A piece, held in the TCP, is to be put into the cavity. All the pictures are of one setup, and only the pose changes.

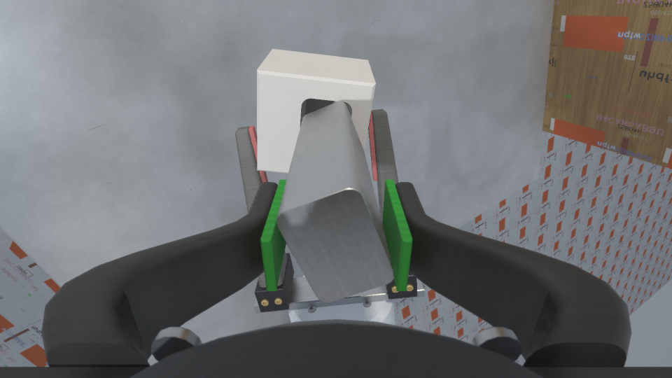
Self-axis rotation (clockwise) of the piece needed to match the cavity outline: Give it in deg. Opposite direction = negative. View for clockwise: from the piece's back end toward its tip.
28
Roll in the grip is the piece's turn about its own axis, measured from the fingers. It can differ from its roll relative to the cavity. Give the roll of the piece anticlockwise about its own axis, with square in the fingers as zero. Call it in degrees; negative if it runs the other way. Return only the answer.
22
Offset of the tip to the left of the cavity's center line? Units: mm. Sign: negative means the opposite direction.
-4
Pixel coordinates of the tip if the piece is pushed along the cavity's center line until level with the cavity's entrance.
x=334, y=132

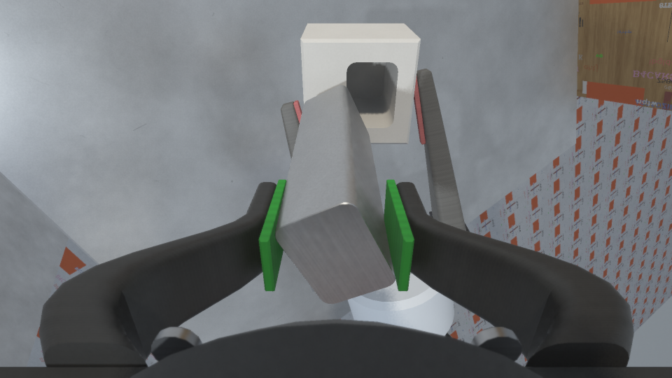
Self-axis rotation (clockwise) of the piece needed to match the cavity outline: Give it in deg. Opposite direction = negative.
26
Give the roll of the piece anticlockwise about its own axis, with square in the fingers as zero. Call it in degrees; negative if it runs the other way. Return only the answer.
26
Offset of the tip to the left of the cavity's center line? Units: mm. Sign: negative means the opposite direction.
16
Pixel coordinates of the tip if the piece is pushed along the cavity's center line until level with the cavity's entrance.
x=337, y=111

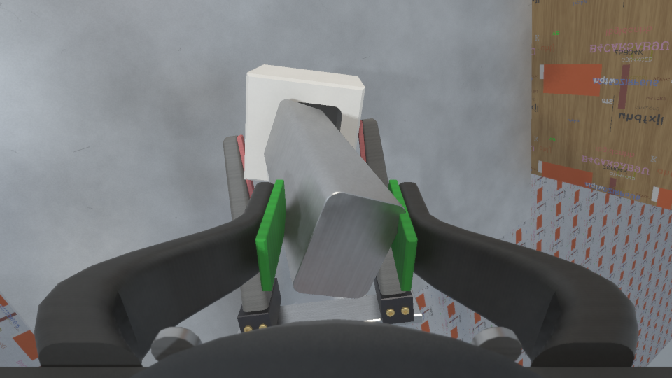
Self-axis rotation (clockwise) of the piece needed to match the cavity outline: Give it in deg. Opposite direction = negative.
-14
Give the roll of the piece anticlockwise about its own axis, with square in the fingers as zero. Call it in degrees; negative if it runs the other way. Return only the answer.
-21
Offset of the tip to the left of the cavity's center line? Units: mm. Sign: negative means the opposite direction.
9
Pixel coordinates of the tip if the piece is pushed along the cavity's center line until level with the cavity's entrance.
x=294, y=133

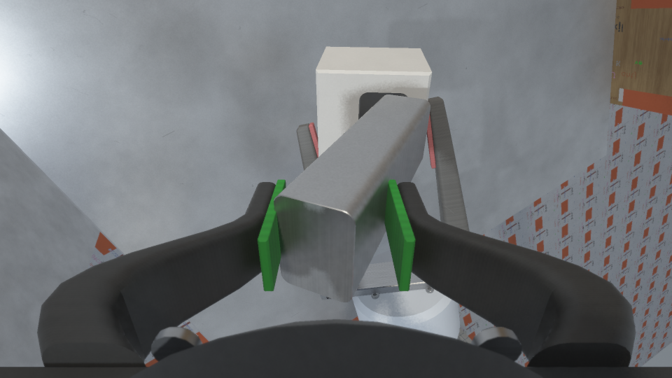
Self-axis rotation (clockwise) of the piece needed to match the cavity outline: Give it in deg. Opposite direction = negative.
0
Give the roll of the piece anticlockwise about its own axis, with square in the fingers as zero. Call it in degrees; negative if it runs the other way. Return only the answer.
-1
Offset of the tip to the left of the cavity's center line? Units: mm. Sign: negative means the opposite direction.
-9
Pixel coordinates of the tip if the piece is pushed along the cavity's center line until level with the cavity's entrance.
x=400, y=115

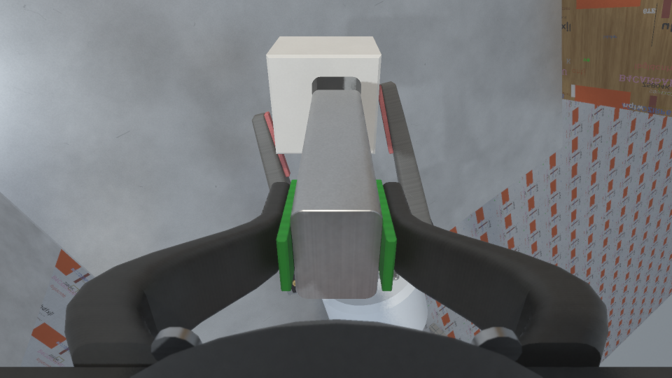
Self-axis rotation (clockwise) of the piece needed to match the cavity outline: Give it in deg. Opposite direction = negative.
0
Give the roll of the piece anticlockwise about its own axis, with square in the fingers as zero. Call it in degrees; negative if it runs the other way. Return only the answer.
0
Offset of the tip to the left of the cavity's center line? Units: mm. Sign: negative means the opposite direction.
0
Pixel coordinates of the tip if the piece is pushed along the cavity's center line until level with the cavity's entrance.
x=336, y=109

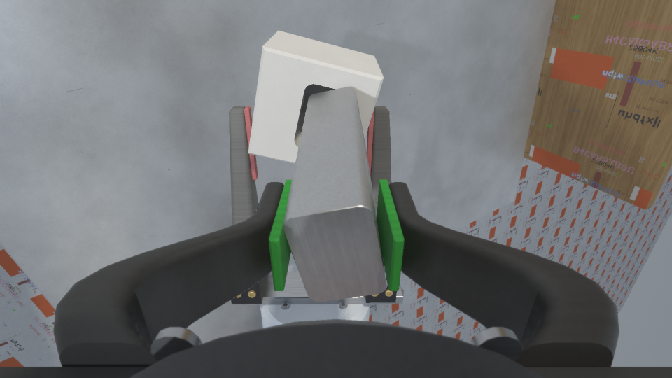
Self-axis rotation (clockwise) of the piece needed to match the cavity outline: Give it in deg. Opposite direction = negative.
26
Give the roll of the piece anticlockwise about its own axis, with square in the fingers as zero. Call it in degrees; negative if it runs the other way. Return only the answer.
12
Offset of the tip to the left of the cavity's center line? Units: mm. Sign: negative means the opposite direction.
-6
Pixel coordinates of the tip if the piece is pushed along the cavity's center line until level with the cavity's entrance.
x=337, y=120

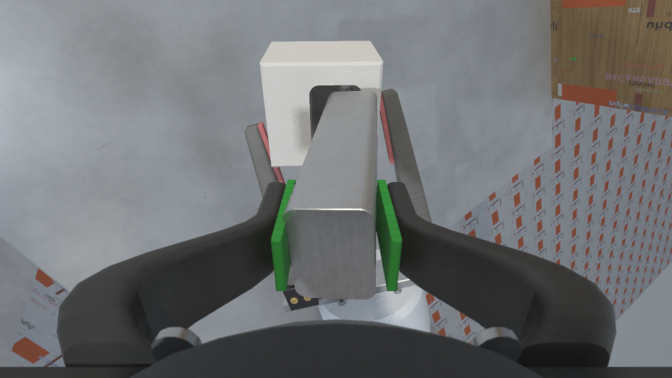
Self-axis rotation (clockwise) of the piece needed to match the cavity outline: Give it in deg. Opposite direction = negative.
4
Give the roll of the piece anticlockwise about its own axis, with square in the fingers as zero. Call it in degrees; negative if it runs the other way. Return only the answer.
4
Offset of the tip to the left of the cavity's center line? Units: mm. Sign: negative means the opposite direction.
-8
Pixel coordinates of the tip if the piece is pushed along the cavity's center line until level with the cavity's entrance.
x=352, y=119

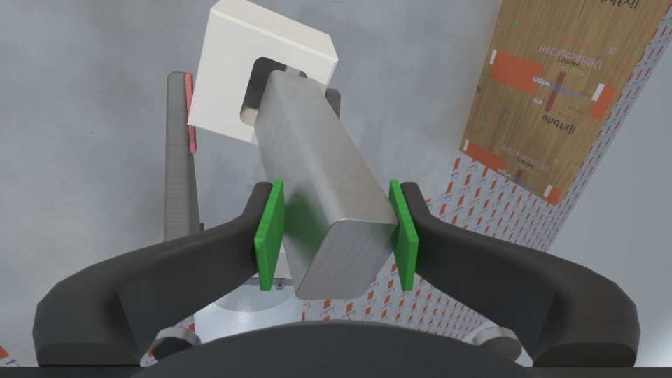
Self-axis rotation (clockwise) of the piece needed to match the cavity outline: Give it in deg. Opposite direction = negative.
0
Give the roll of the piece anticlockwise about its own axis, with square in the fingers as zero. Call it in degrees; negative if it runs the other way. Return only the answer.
-23
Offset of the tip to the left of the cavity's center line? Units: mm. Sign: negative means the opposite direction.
-5
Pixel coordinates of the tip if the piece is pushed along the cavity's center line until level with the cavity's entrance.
x=285, y=103
